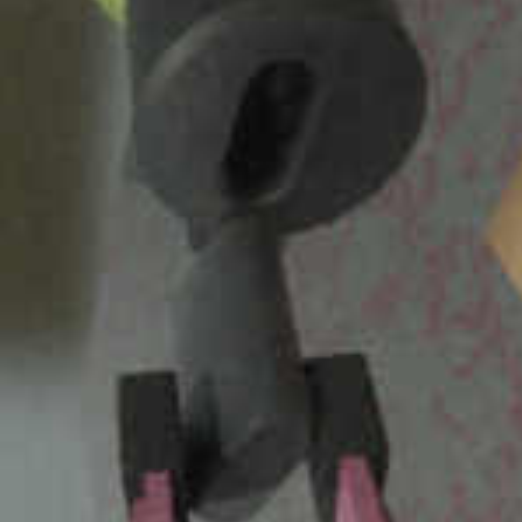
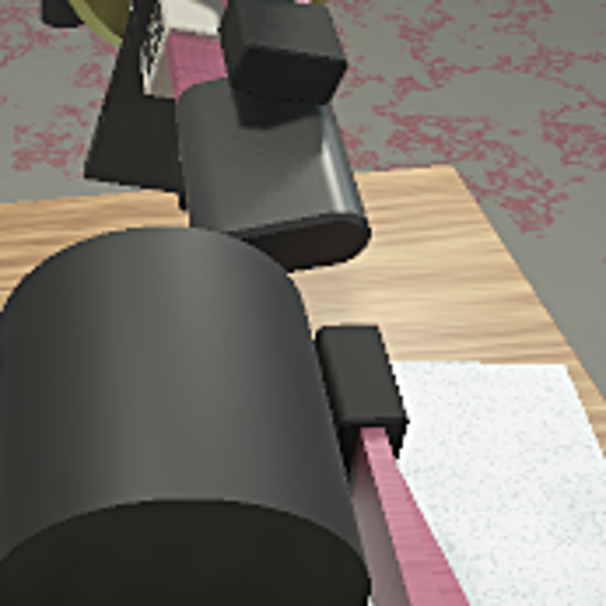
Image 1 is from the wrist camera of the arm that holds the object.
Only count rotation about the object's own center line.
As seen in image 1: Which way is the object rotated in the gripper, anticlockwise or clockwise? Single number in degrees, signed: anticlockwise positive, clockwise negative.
-27.0

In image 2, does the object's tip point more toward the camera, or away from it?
Toward
